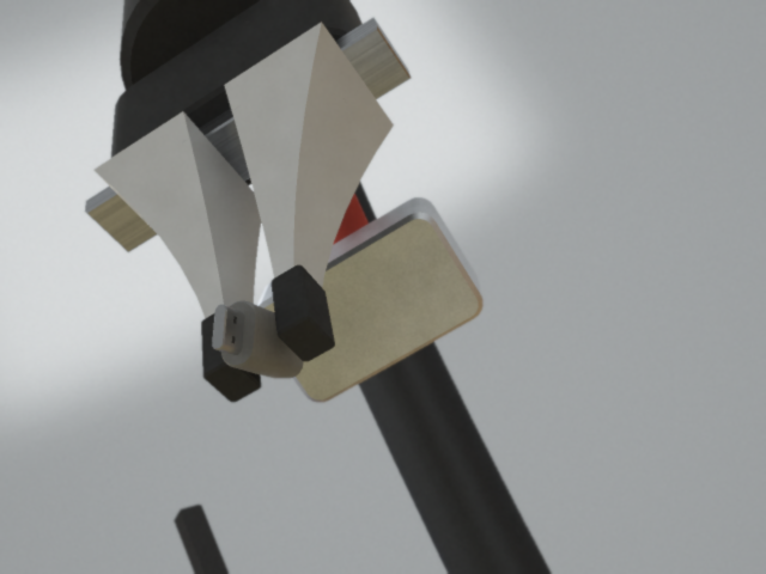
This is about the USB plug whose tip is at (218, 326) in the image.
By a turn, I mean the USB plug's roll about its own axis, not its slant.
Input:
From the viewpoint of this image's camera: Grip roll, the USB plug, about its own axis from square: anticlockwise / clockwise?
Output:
clockwise
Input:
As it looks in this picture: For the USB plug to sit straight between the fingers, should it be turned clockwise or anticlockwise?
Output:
anticlockwise
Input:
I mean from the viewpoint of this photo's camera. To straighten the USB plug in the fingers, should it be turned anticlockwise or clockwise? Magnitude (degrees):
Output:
anticlockwise, 28 degrees
